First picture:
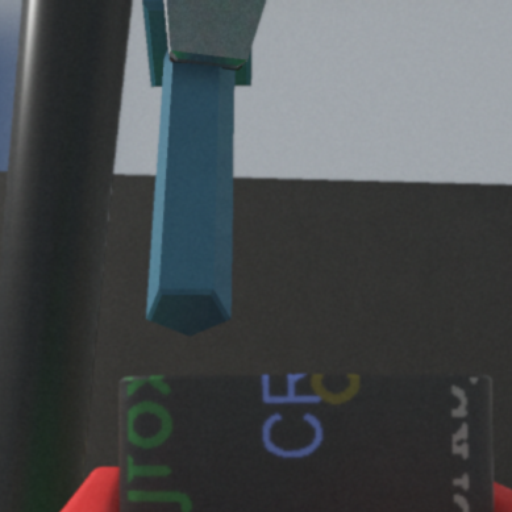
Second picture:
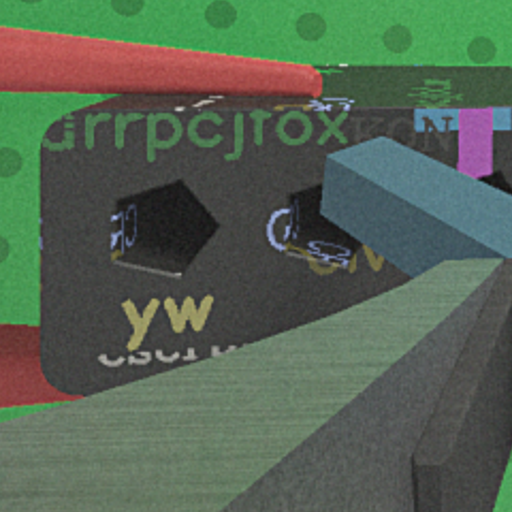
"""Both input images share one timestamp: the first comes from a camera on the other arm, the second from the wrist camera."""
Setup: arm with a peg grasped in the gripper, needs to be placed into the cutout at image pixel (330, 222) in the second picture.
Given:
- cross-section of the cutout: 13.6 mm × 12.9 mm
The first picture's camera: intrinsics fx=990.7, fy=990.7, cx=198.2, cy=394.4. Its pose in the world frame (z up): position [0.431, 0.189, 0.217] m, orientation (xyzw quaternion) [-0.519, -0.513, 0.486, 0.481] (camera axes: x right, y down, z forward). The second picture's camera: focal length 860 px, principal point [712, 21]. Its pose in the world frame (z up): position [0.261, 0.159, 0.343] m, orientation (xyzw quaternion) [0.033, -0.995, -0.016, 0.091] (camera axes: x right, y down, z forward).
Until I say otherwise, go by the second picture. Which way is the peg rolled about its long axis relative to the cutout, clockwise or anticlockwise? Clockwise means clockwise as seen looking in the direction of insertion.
clockwise
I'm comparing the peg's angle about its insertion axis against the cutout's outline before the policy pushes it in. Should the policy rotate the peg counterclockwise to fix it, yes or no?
Yes.
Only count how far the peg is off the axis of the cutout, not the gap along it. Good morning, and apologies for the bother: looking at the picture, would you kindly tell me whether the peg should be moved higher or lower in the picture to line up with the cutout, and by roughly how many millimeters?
Lower, by 9 mm
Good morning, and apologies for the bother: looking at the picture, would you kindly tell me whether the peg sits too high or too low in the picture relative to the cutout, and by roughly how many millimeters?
Too high, by 9 mm
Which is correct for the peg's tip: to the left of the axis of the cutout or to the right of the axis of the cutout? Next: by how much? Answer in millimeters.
right, 6 mm
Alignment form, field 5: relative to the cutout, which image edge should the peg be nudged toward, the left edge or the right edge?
Left edge
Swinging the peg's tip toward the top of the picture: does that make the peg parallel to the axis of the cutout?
no
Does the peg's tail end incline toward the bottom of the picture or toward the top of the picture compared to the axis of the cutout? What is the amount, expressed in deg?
down, 4°
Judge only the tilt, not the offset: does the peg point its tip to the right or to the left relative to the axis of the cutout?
left
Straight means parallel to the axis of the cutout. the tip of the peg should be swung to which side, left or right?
right
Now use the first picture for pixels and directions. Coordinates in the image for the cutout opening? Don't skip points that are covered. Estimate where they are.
[251, 391]
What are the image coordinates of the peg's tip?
[187, 314]
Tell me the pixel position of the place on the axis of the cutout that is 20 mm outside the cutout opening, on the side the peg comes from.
[250, 250]
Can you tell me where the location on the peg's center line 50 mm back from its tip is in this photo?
[197, 75]
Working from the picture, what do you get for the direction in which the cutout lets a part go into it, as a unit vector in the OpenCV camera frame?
[0.01, 1.00, -0.05]
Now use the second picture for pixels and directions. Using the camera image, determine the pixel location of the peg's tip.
[361, 180]
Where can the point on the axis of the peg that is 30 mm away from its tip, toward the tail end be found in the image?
[470, 243]
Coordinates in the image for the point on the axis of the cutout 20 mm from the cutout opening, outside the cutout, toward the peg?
[308, 265]
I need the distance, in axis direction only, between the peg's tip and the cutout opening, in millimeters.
12 mm
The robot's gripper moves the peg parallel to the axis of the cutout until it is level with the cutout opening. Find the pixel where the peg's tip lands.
[369, 163]
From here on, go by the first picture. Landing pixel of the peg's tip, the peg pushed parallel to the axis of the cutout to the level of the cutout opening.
[188, 393]
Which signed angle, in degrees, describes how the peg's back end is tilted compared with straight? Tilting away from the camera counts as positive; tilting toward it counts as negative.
+28°
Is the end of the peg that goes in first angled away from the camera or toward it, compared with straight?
toward
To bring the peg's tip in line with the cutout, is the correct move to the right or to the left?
right
